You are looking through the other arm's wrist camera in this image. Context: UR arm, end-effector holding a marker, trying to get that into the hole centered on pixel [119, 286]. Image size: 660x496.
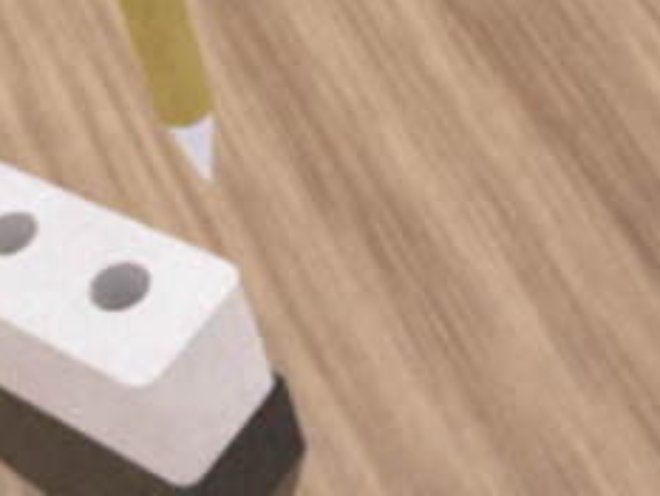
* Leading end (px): (208, 179)
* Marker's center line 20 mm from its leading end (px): (187, 114)
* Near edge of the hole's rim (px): (127, 309)
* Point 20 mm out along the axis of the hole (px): (92, 223)
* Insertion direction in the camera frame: [0.25, 0.65, 0.72]
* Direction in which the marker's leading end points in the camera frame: [0.21, 0.58, 0.78]
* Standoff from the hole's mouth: 15.5 mm
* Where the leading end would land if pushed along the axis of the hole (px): (225, 229)
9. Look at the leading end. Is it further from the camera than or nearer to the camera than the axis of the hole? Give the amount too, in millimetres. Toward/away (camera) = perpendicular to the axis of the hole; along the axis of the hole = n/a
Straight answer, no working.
Further, 4.4 mm
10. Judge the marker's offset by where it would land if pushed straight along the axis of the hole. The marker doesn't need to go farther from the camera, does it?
No, it doesn't.
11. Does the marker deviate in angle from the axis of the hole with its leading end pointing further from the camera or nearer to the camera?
Further
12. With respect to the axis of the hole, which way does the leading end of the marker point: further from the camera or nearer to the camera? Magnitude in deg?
Further, 6°
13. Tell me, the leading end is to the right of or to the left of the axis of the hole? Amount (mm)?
Right, 24.9 mm
